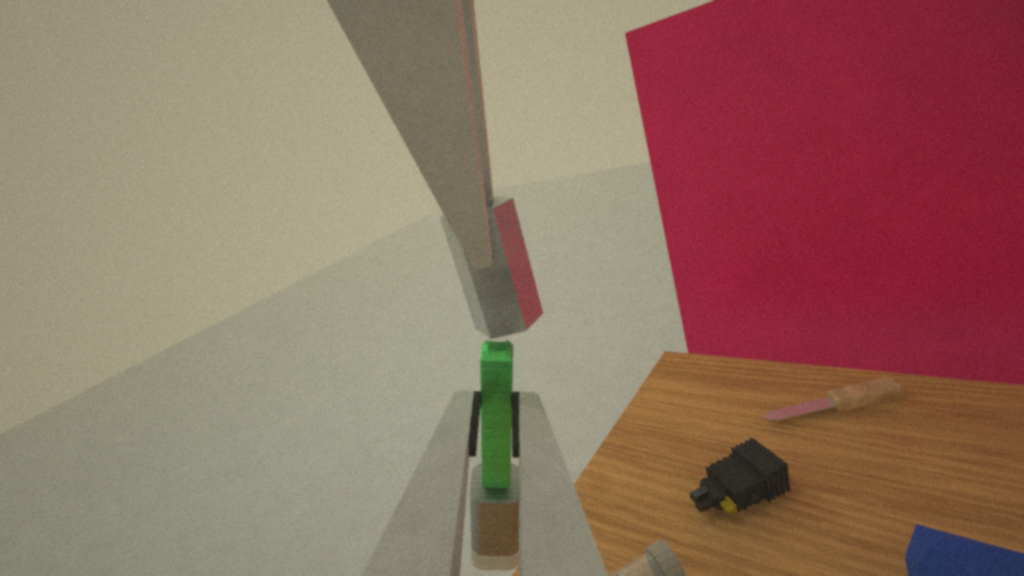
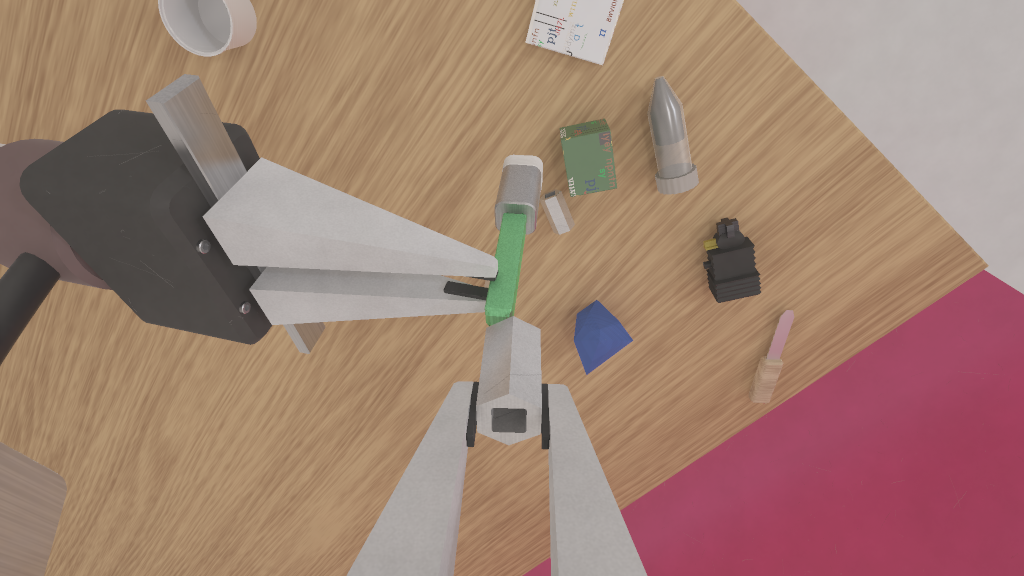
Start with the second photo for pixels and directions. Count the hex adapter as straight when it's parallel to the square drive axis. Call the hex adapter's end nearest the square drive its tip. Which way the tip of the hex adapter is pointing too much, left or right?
It points too much to the left.
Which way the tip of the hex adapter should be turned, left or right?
It should be turned to the right.
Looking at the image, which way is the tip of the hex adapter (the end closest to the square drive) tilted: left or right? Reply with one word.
left
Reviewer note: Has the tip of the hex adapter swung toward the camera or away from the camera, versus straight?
The tip has swung 16° away from the camera.
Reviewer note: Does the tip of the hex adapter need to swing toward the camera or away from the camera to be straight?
The tip needs to swing 16° toward the camera.
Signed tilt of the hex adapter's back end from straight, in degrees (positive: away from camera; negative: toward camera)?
-16°
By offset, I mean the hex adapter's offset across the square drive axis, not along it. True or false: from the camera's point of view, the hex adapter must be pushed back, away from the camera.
False
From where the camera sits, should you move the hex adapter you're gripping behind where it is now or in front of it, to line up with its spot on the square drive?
In front
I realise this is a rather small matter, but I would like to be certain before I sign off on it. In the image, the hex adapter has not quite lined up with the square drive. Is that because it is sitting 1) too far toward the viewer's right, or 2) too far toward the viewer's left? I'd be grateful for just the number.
1
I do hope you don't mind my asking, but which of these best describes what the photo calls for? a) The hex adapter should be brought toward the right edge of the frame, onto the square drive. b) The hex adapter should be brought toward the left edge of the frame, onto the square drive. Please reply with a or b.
b
